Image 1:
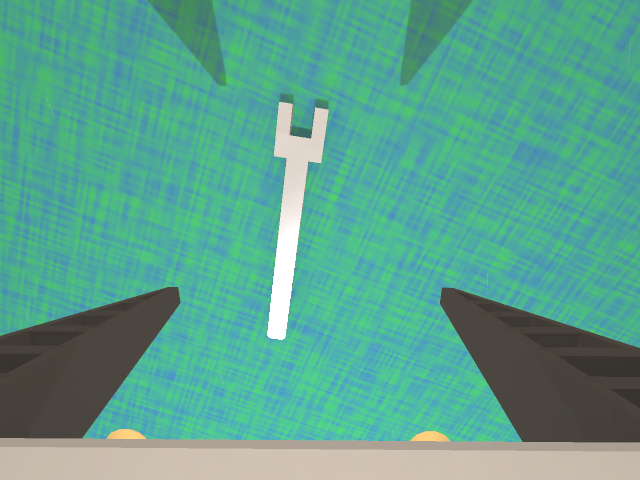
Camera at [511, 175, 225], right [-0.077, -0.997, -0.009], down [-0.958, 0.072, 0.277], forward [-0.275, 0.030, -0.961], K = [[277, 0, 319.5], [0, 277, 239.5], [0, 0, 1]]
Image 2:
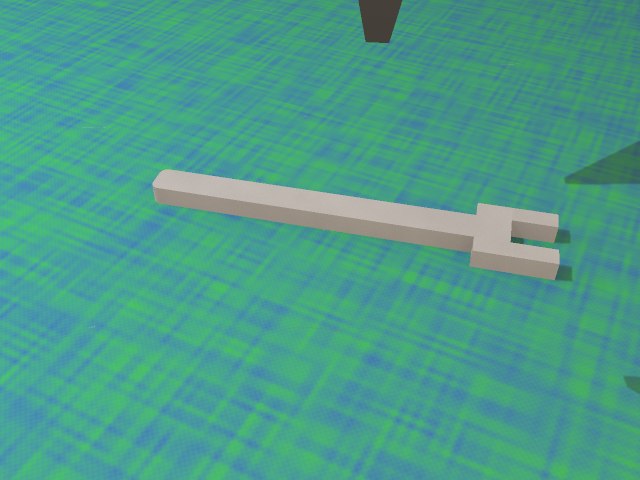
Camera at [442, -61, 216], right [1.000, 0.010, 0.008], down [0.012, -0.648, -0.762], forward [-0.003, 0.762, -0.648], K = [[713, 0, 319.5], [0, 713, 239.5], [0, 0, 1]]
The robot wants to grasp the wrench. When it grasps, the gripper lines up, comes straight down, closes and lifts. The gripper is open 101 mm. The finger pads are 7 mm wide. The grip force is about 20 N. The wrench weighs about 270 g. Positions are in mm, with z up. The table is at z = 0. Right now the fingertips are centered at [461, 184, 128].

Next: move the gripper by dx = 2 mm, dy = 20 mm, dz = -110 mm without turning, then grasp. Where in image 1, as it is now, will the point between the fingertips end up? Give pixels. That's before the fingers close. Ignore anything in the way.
[289, 227]

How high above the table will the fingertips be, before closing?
19 mm

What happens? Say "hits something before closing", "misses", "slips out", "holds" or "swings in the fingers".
misses

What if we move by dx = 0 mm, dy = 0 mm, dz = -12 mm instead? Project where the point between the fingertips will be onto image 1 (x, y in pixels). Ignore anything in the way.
[310, 281]

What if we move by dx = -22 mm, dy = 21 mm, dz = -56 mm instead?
[282, 287]

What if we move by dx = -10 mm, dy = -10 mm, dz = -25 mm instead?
[334, 289]

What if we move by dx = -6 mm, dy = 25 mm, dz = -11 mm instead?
[254, 300]
